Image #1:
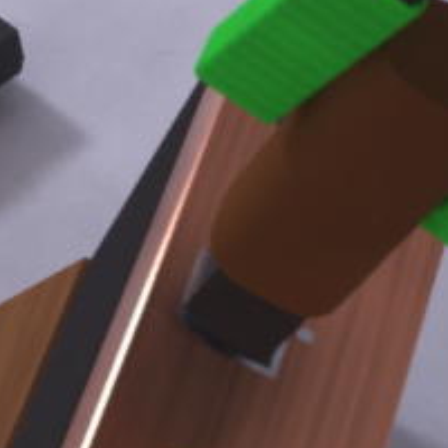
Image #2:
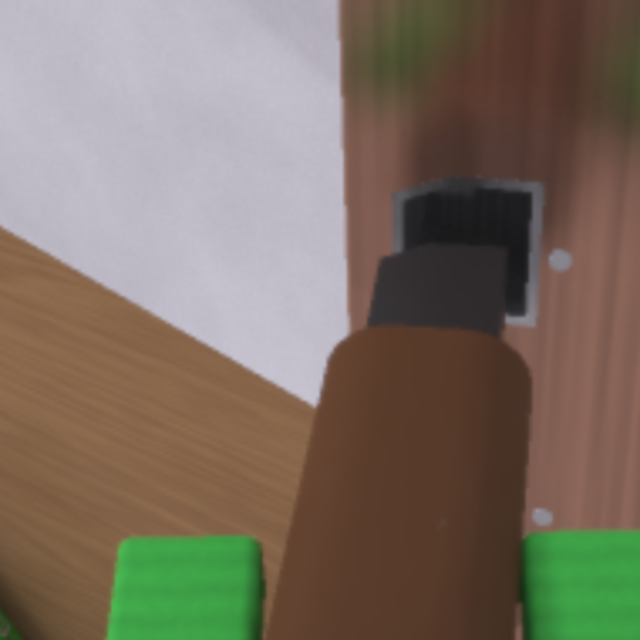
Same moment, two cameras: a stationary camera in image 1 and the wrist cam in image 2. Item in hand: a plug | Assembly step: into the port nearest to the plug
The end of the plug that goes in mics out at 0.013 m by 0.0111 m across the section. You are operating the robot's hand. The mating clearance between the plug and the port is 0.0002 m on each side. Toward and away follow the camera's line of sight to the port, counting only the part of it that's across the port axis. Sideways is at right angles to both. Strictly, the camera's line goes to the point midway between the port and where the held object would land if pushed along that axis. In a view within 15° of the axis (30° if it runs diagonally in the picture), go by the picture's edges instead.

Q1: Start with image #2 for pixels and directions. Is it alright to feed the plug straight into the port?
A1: Not yet. Swing the plug's rear end 4 degrees left and 3 degrees closer to the camera, pivoting on its tip. Shift the plug 0.8 mm right and 2.9 mm closer to the camera. Then slide it straight in.
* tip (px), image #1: x=237, y=299
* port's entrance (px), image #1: x=240, y=305
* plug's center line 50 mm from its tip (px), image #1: x=438, y=74
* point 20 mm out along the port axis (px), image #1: x=305, y=213
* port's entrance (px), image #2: x=465, y=250
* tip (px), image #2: x=443, y=300
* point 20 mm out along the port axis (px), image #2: x=430, y=386
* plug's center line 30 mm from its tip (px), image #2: x=406, y=550
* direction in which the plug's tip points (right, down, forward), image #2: [0.11, -0.66, 0.75]
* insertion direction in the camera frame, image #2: [0.17, -0.60, 0.78]
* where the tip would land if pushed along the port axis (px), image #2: x=450, y=274
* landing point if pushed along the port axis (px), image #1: x=223, y=318
